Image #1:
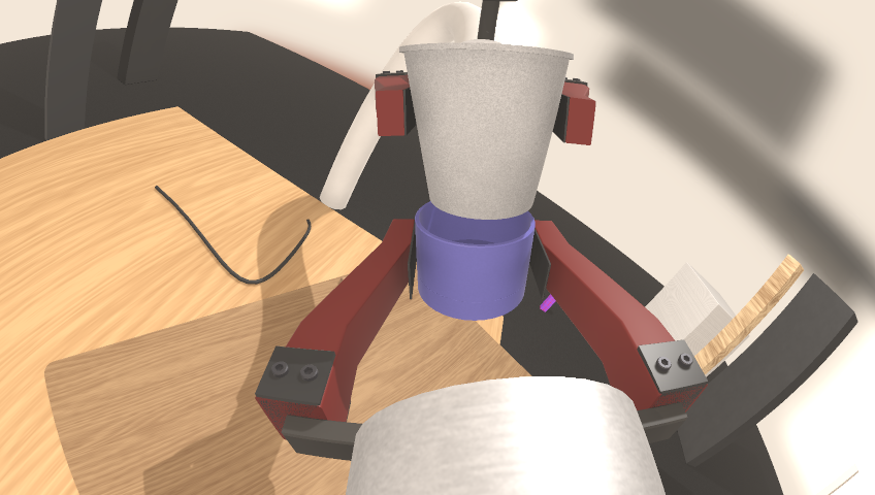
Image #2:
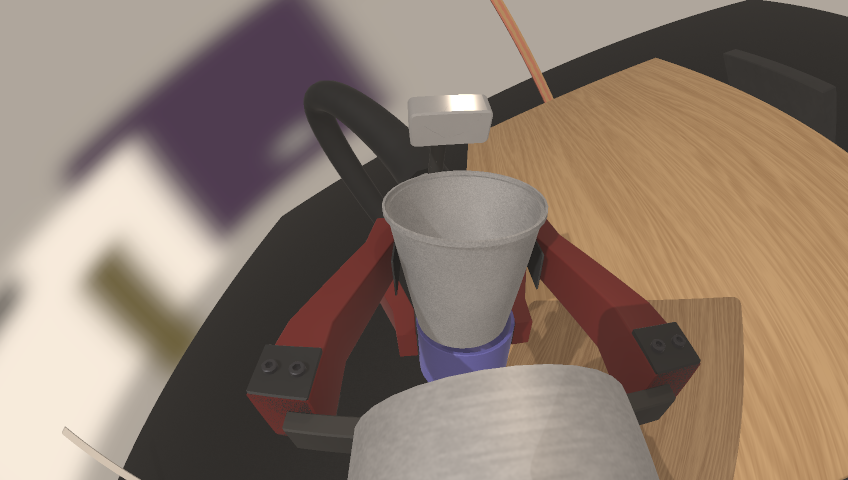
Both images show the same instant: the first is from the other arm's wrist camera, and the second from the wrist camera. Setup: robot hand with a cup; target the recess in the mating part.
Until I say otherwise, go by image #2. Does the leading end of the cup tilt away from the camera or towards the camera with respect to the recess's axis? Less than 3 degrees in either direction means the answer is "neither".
neither
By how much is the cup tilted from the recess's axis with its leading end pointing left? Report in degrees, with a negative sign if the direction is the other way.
0
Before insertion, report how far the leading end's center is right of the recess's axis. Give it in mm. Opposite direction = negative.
-1.8
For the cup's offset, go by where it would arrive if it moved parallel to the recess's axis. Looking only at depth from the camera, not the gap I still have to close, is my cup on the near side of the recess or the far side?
It's on the near side.
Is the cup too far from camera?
No
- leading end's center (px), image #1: x=481, y=196
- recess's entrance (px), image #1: x=475, y=216
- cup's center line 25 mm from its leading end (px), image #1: x=484, y=139
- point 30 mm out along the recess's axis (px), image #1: x=478, y=146
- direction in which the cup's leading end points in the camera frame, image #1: [0.01, 0.86, 0.51]
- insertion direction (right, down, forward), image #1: [0.01, 0.86, 0.51]
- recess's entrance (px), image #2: x=465, y=317
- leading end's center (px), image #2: x=462, y=314
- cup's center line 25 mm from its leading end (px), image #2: x=463, y=273
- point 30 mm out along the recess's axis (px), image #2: x=467, y=271
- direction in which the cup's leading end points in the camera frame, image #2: [0.04, 0.85, 0.52]
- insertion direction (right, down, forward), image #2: [0.04, 0.85, 0.52]
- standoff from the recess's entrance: 7.0 mm
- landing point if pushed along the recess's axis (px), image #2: x=461, y=324
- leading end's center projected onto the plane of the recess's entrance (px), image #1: x=480, y=211
